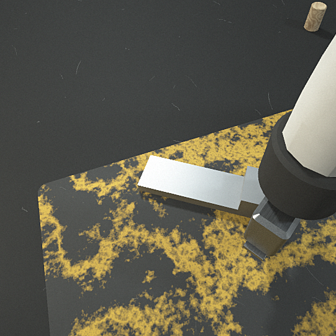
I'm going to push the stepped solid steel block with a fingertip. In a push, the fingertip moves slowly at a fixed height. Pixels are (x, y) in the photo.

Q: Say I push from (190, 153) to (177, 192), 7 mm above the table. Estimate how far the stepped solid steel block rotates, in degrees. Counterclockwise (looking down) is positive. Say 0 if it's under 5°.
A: 36
